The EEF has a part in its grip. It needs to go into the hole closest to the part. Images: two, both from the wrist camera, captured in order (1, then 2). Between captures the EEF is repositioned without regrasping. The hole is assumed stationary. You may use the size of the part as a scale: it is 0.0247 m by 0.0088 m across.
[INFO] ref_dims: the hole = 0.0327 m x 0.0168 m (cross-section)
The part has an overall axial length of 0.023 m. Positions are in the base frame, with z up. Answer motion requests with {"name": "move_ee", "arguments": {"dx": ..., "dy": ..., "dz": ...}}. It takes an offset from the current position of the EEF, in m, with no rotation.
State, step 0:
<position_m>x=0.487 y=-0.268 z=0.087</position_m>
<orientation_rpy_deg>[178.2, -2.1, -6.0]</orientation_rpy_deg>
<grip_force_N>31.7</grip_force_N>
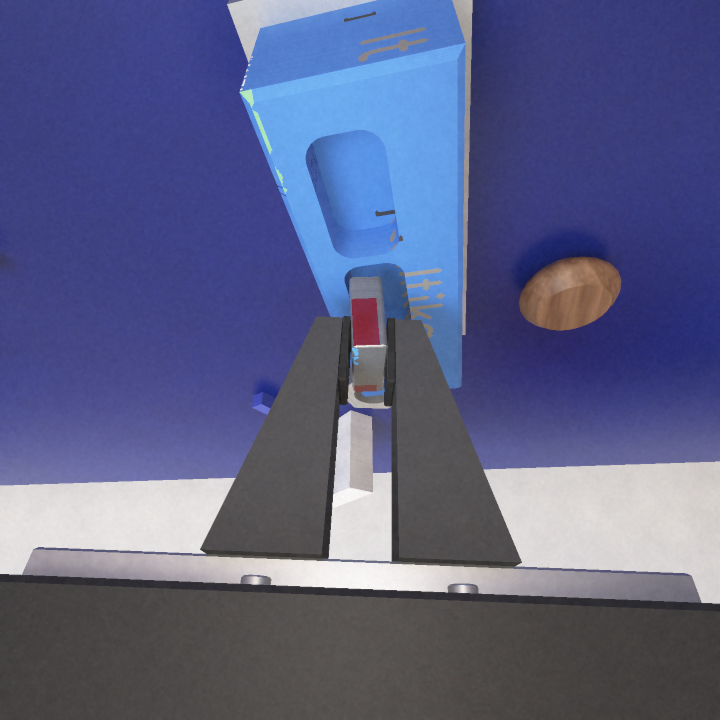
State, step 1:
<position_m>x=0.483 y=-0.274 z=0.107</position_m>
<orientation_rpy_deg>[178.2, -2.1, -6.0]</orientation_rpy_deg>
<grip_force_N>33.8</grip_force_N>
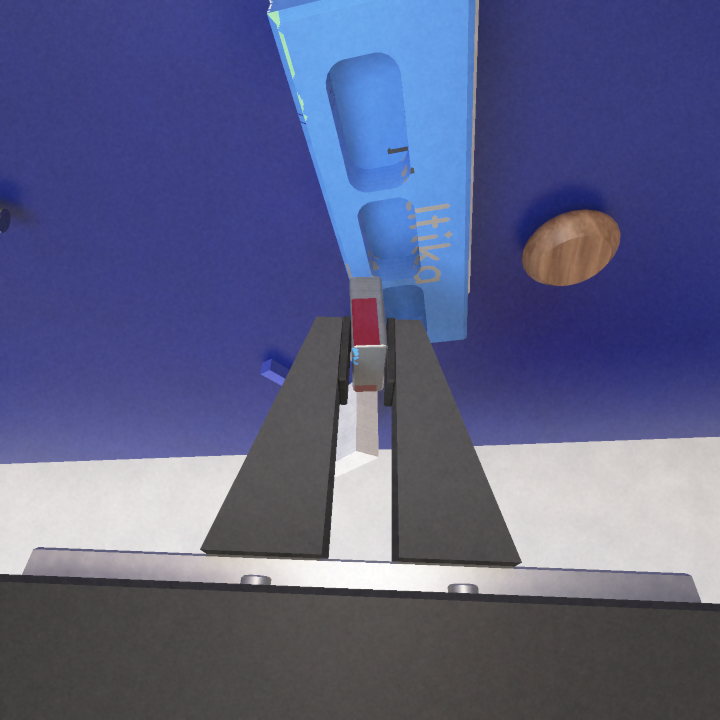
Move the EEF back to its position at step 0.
{"name": "move_ee", "arguments": {"dx": 0.004, "dy": 0.006, "dz": -0.020}}
